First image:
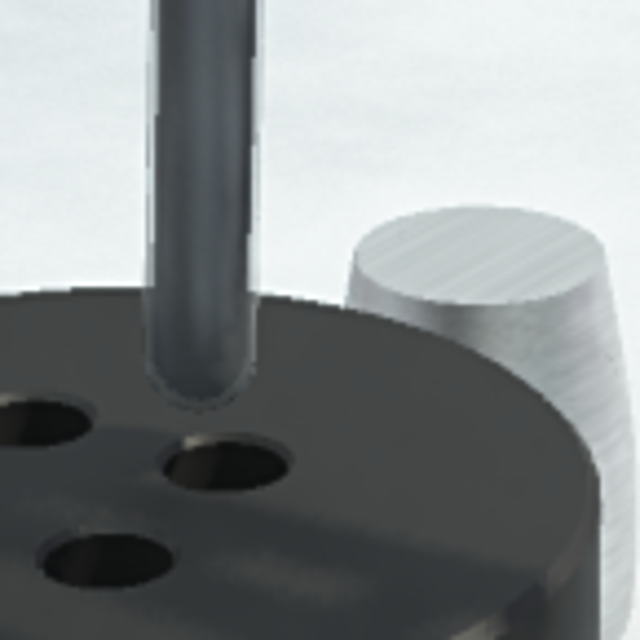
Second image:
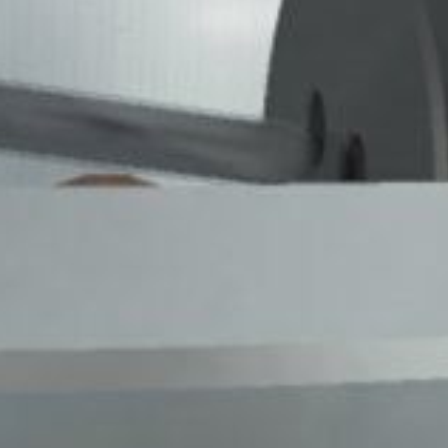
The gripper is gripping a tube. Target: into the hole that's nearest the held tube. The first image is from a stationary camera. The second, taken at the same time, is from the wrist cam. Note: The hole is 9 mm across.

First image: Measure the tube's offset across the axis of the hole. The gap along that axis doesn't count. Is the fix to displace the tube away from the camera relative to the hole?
No
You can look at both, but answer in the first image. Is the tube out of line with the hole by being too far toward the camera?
No
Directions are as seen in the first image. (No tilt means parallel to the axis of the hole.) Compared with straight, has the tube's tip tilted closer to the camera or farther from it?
Closer to the camera.
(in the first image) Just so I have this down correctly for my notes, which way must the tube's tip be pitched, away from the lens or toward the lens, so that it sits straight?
Away
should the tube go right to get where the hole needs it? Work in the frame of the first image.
yes
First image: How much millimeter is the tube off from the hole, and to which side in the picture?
1.8 mm to the left
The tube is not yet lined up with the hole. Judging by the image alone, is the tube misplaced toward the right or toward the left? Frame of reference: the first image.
Toward the left
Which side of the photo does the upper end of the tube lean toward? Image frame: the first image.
The right.
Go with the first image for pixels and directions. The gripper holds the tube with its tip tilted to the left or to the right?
The tip is tilted to the left.
